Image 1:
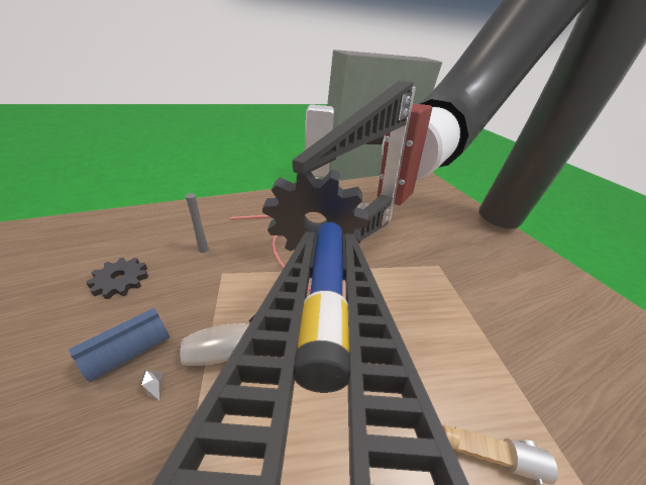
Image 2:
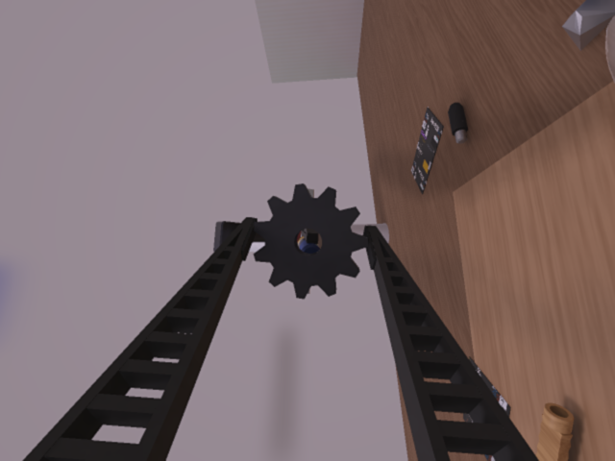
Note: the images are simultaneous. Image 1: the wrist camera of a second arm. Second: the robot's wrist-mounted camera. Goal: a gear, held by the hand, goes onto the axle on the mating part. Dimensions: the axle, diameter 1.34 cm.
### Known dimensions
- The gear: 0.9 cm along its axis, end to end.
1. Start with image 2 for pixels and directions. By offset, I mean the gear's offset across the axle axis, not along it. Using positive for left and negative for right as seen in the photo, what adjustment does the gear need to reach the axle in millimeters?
-1.0 mm
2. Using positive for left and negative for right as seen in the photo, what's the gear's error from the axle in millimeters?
+1.0 mm
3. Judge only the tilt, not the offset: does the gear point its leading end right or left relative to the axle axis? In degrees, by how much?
right, 10 deg
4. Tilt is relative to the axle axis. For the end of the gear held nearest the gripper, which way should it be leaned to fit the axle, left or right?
right
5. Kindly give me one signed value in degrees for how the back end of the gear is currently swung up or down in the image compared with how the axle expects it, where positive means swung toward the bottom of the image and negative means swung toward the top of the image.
+3°
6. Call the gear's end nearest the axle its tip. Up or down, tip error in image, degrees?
Up 3°
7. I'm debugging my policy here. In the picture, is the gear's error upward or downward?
Upward
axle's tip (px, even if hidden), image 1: (330, 231)
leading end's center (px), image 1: (314, 222)
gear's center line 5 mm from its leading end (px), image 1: (315, 216)
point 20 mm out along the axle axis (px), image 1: (331, 214)
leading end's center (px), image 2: (310, 240)
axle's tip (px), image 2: (311, 255)
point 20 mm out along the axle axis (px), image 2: (313, 260)
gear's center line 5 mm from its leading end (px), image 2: (308, 241)
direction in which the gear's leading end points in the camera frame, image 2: [0.13, -0.07, 0.99]
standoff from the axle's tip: 6.5 mm
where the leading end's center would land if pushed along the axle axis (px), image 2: (309, 239)
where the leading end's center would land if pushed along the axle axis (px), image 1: (313, 228)
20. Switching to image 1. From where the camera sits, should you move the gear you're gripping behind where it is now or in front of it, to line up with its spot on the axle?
Behind
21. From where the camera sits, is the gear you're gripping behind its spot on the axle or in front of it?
In front
